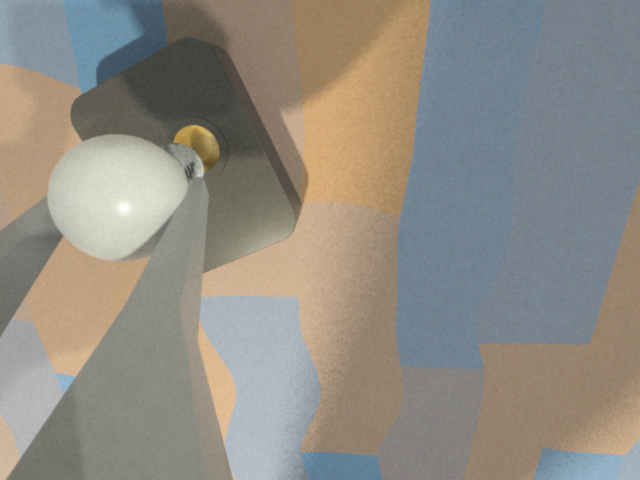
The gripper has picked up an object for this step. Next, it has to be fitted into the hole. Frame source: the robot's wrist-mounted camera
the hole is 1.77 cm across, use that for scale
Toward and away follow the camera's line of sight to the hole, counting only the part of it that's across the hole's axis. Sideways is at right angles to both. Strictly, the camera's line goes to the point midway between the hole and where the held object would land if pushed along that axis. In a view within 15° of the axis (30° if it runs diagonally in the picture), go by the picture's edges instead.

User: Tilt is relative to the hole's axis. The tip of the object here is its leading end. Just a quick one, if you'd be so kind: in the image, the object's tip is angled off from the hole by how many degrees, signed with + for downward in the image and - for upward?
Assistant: -2.3°

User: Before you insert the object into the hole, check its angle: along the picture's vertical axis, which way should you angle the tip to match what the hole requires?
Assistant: Down

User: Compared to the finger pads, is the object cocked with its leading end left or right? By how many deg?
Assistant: left, 0.9°
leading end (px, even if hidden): (180, 167)
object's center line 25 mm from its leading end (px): (146, 186)
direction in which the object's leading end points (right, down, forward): [0.04, -0.39, 0.92]
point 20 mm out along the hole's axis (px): (173, 158)
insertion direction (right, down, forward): [0.05, -0.36, 0.93]
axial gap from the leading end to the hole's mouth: 0.0170 m
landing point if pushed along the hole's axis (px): (198, 158)
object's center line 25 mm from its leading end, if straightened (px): (144, 183)
